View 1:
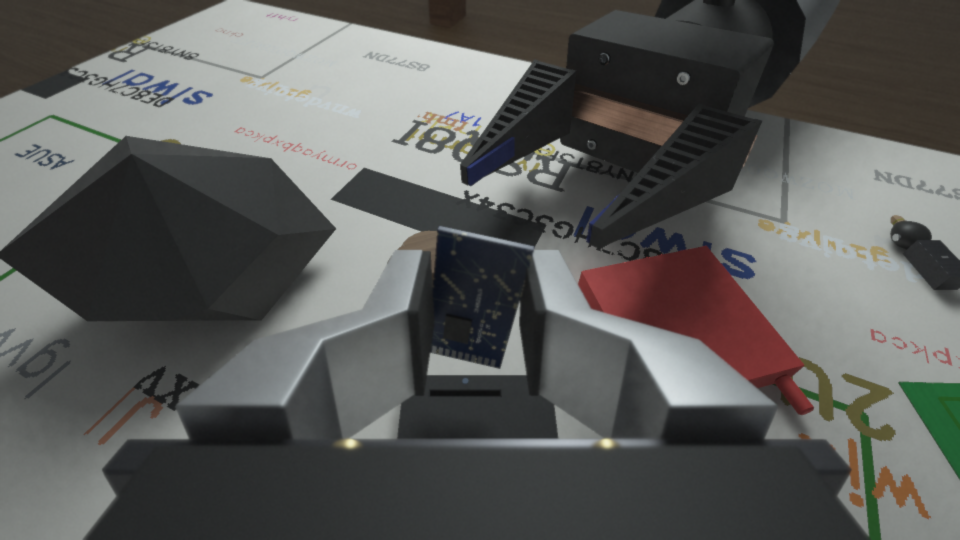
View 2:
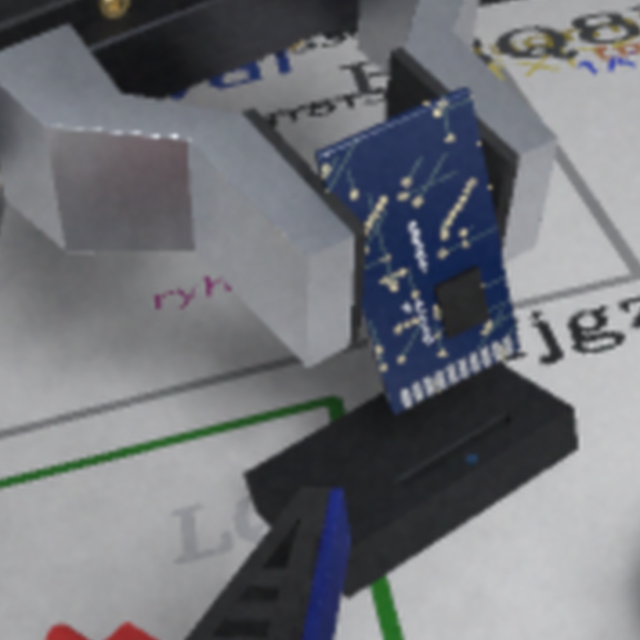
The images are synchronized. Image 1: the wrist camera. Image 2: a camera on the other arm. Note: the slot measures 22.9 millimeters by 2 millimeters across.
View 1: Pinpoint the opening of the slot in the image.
(465, 393)
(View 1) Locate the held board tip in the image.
(464, 358)
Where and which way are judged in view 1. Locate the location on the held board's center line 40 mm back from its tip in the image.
(481, 263)
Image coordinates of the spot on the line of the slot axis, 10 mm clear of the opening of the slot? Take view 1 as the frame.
(464, 379)
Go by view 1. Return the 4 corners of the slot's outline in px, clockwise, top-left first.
(430, 390), (500, 390), (500, 396), (429, 396)
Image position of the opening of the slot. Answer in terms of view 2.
(456, 449)
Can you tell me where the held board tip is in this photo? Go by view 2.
(456, 379)
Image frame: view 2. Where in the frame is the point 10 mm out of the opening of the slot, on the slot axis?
(446, 400)
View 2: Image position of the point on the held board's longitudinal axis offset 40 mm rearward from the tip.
(404, 169)
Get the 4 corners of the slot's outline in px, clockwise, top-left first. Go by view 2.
(396, 480), (505, 413), (512, 418), (404, 486)
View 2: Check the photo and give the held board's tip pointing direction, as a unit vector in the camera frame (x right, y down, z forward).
[0.12, 0.71, 0.70]
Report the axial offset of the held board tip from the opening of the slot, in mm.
16.0 mm
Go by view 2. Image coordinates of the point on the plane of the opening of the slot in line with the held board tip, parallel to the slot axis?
(470, 458)
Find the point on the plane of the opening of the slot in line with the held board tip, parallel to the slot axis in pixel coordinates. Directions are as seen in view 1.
(464, 382)
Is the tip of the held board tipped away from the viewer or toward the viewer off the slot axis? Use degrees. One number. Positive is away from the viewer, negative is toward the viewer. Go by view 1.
-5.2
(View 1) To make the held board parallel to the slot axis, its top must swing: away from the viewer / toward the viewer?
Toward
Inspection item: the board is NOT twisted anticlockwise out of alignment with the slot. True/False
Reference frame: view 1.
True
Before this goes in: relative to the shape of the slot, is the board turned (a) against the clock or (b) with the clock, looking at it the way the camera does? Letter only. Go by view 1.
b
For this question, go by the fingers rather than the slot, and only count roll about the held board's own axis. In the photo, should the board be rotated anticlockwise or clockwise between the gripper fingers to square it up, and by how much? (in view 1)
It should be rotated 10.7° anticlockwise between the fingers.
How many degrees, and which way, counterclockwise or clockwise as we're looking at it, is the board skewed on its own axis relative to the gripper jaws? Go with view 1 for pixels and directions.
10.7 degrees clockwise
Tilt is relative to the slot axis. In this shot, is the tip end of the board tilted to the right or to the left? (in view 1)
It's tilted to the left.
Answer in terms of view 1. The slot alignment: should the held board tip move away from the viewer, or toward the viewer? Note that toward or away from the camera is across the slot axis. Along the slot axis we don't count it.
Toward
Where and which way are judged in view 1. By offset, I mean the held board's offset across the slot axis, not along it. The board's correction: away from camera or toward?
Toward the camera.
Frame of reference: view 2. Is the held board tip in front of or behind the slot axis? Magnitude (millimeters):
In front, 3.1 mm
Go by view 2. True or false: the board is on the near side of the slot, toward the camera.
True
